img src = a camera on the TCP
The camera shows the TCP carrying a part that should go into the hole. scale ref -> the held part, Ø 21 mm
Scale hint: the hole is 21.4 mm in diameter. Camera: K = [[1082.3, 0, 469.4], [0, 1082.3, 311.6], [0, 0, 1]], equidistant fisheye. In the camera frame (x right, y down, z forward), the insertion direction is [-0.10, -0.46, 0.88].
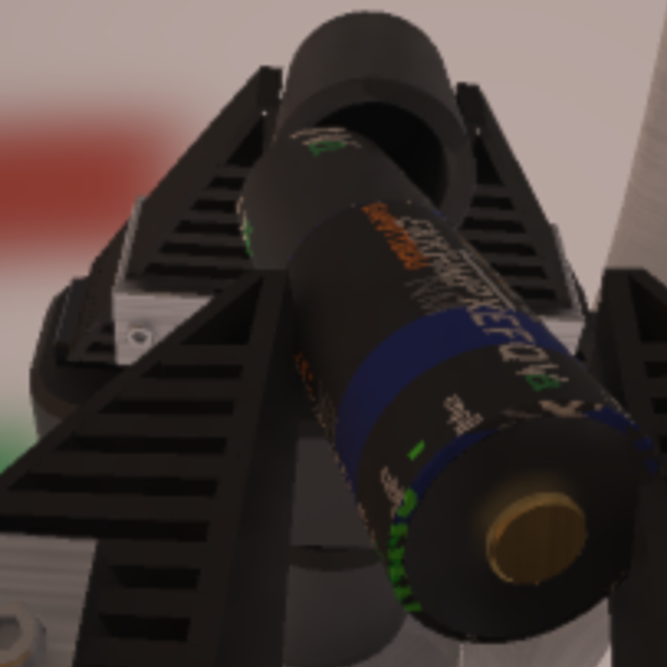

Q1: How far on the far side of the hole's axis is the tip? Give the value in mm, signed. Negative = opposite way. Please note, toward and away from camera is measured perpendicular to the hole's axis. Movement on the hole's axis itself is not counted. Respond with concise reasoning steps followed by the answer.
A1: Tip at (320, 207), hole at (371, 179)
Gap along the axis ≈ 12.3 mm
Pushed straight in, it lands at (323, 174)
Its miss has a component of 4.9 px nearer to the camera
Scale that way ≈ 6.91 px/mm
Offset = 4.9 / 6.91 = 0.7 mm
Final answer: -0.7

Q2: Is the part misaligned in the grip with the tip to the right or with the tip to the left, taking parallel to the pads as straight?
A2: left

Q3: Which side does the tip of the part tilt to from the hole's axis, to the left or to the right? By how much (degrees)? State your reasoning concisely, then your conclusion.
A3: Tip at (320, 207)
50 mm back along its center line: (444, 398)
If it were straight, that would be at (307, 429)
The difference has a component of 137.6 px to the right
At about 11.85 px/mm, that's 137.6 / 11.85 = 11.6 mm
Its back end leans asin(11.6 / 50) = 13° that way, so its tip points to the left
Final answer: left, 13°

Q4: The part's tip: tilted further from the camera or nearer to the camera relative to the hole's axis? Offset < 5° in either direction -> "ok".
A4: ok
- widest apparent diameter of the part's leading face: 167 px
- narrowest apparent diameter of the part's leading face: 153 px
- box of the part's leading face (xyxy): [238, 126, 400, 285]
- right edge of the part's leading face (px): (400, 202)
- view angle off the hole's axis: 20°
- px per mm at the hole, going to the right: 7.3
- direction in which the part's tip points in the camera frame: [-0.33, -0.41, 0.85]
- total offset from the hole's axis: 6.6 mm
